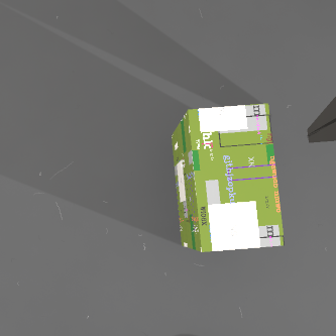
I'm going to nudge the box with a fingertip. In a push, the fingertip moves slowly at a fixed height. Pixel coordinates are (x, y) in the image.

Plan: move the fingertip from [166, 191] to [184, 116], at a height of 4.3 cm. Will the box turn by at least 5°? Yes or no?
Yes
